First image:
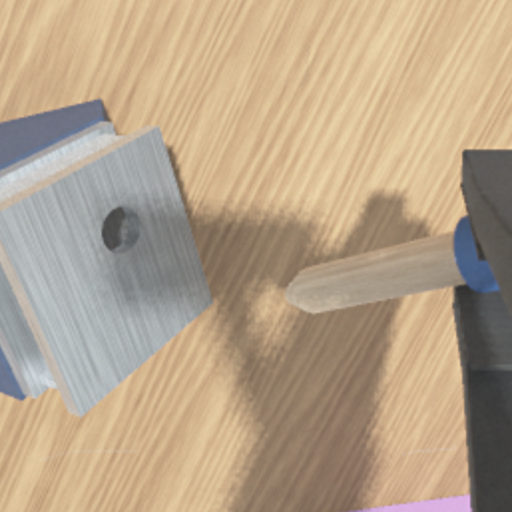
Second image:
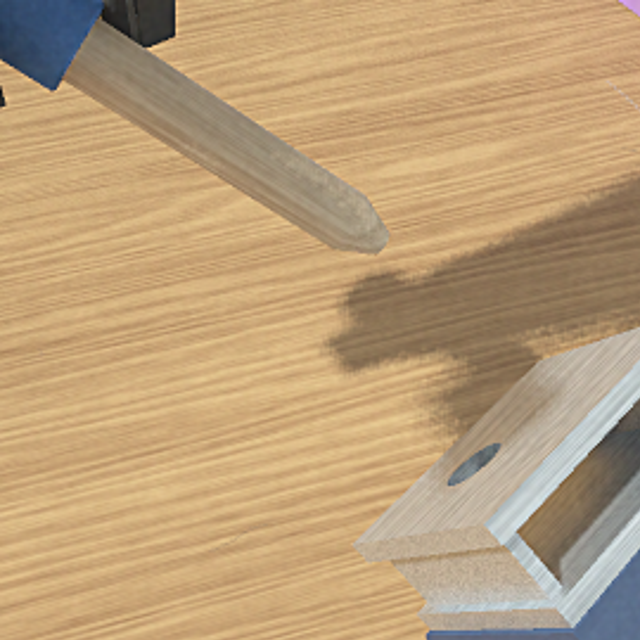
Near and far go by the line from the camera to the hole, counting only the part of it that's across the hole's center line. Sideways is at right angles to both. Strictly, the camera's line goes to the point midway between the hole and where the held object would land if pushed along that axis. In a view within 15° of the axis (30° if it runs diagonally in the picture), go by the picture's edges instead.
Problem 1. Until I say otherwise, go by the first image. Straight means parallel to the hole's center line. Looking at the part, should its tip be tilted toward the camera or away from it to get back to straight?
toward
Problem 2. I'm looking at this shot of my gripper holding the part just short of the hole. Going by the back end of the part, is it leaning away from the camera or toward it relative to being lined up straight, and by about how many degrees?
Toward the camera, 12.6°
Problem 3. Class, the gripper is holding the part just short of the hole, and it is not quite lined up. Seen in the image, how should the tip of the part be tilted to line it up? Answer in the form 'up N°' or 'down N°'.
up 17.5°
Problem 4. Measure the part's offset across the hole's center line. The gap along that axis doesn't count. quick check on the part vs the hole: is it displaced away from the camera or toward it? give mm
away from the camera, 25.9 mm
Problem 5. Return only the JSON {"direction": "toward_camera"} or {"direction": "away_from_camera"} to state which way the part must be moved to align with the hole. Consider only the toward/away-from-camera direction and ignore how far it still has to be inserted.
{"direction": "toward_camera"}
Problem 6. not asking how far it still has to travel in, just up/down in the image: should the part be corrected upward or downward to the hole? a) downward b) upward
b
